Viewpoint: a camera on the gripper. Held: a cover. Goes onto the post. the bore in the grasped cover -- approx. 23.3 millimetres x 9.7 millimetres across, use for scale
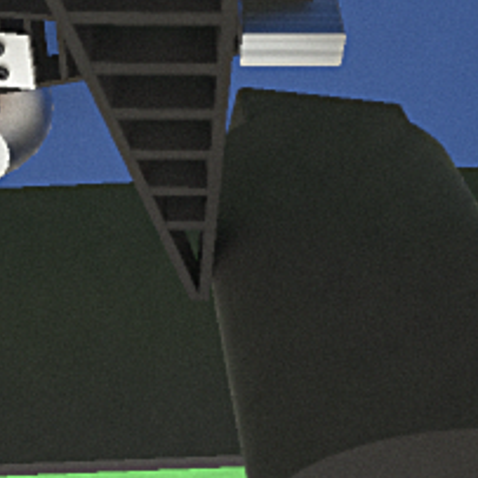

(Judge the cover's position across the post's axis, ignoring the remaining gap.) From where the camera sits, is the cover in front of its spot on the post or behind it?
behind

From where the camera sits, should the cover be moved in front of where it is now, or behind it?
in front

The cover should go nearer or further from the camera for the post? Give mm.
Nearer, 2.4 mm.

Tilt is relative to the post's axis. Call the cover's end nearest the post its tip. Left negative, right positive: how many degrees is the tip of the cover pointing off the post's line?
-7°

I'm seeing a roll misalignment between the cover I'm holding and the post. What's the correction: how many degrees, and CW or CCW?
10° CCW

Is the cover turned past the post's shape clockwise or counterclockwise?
clockwise

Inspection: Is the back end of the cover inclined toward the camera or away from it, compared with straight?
The back end is inclined 11° toward the camera.

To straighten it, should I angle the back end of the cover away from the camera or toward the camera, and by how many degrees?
Away from the camera, 11 degrees

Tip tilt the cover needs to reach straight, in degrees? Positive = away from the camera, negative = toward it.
-11°

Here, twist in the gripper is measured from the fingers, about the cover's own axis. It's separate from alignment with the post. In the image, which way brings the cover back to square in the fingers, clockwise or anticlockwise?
anticlockwise
